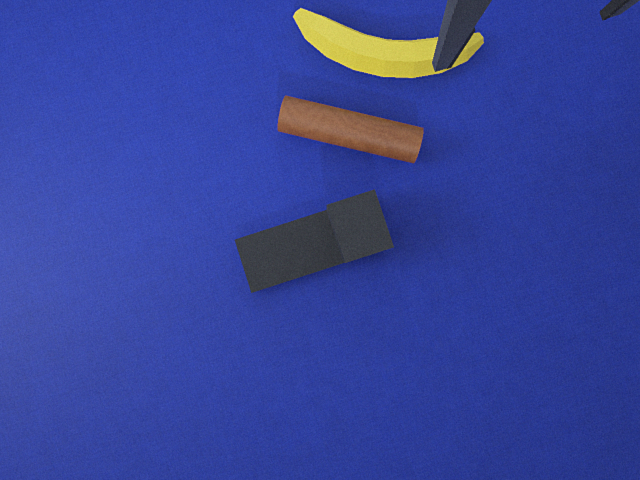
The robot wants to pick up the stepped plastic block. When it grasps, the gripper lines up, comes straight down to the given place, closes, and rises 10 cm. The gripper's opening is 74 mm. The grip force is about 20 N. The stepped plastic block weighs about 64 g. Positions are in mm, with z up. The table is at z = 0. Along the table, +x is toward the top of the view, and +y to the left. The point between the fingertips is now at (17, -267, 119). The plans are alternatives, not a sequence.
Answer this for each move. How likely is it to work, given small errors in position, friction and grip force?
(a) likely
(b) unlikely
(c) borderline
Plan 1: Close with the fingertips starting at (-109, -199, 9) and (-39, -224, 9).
b
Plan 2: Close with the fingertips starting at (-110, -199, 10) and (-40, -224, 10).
b
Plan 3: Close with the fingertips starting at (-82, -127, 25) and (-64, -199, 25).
b
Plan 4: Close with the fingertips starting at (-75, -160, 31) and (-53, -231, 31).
a
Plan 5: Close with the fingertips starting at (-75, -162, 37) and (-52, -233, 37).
c
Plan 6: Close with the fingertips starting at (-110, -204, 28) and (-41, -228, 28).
b
